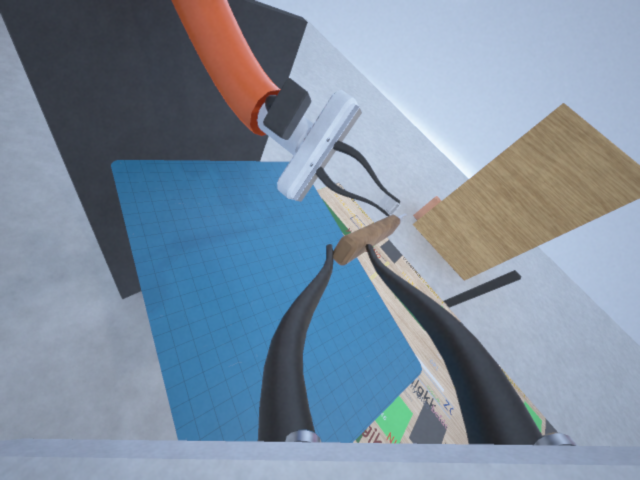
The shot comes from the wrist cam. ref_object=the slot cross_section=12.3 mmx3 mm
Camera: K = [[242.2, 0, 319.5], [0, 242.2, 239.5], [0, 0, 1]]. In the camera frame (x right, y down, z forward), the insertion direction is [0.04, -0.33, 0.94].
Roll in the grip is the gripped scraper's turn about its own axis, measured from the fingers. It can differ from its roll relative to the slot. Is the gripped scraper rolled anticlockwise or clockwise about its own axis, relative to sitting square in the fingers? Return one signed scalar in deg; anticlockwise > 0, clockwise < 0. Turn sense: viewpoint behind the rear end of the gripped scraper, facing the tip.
-32
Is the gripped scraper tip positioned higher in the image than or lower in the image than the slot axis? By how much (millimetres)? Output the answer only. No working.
1.1 mm lower
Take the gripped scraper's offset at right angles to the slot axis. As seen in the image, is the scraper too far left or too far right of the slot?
Too far right
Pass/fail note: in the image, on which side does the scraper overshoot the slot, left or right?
Right
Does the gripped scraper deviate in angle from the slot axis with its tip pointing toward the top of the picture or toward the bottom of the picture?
Down
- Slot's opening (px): x=394, y=209
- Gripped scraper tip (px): x=404, y=217
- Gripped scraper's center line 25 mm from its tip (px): x=396, y=221
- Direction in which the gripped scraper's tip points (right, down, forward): [0.55, -0.22, 0.81]
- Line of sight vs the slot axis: 19°
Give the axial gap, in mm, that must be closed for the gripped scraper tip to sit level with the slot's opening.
Can't tell exactly from this far: probably 8 to 36 mm. A closer look would help.
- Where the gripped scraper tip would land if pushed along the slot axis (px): x=395, y=210
